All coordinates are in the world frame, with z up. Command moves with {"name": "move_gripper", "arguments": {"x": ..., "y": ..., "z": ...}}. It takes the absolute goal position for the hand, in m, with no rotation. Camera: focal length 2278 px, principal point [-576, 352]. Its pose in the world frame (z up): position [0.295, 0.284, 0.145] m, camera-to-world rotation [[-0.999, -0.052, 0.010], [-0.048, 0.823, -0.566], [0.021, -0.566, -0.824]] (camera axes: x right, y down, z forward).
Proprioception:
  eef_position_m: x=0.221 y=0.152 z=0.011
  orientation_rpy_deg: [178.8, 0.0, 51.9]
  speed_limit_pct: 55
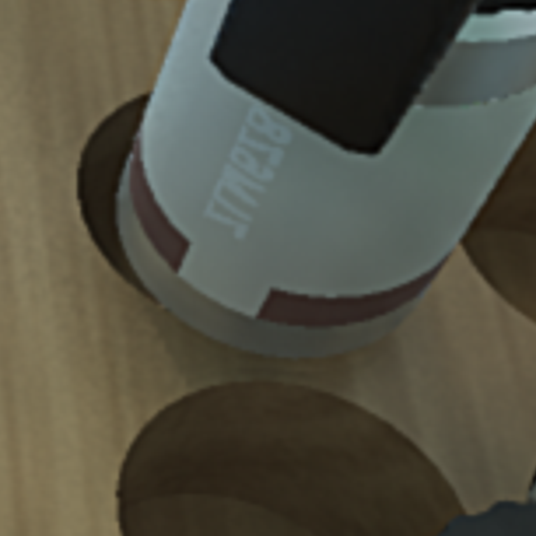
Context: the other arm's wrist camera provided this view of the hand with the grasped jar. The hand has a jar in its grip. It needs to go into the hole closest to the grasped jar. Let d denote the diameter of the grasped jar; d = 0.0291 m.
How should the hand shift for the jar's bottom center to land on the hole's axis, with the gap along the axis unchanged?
{"name": "move_gripper", "arguments": {"x": 0.223, "y": 0.147, "z": 0.011}}

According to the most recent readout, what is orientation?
[178.8, 0.0, 51.9]
